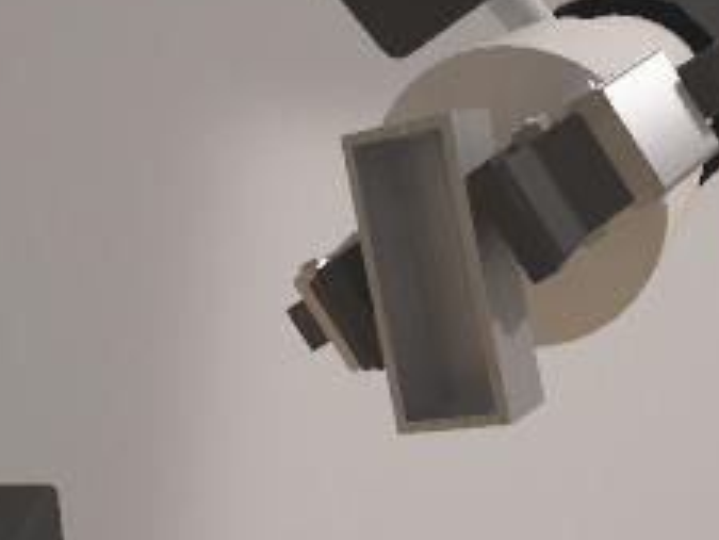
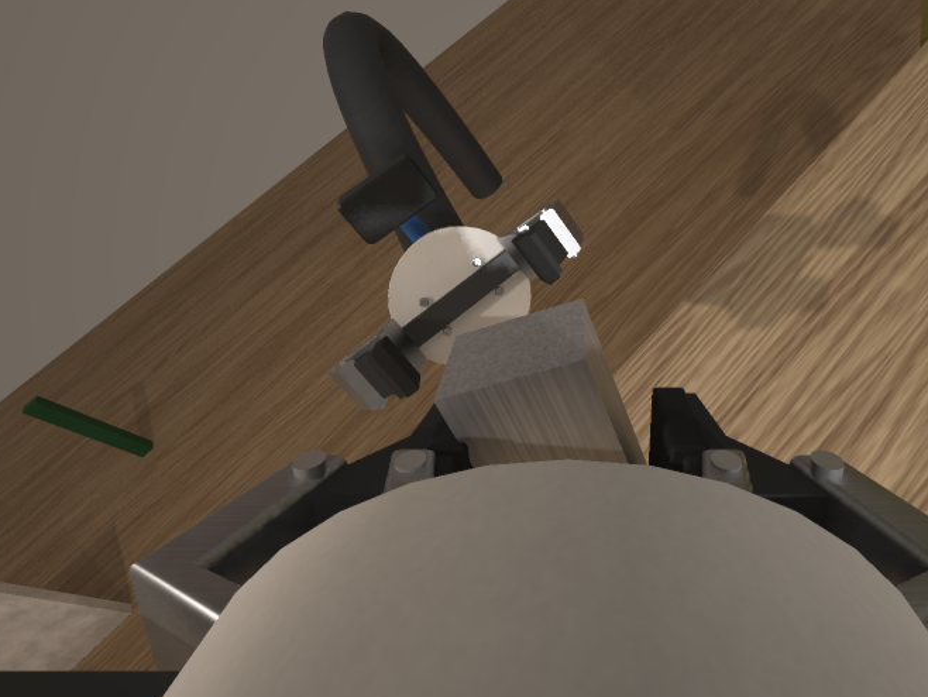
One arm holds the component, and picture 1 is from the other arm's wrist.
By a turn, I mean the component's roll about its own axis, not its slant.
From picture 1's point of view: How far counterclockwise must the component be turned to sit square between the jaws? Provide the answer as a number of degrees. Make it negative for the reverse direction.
19

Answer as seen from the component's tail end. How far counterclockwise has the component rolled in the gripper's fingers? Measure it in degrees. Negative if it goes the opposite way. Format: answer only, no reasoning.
19

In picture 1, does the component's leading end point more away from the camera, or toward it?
toward
